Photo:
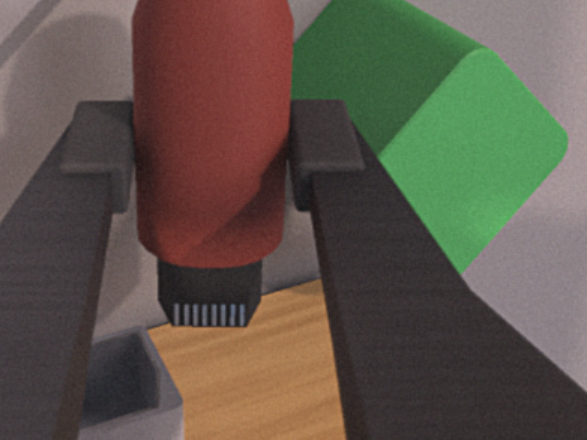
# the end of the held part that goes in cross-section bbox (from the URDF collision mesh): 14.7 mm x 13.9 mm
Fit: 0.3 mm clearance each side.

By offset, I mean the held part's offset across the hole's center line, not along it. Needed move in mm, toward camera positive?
5 mm
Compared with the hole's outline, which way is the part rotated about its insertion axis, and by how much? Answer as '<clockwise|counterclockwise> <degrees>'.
clockwise 23
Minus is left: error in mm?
16 mm
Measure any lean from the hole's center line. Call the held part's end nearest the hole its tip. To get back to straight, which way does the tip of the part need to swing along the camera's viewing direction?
Away from the camera
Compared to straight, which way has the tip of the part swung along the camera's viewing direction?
Toward the camera
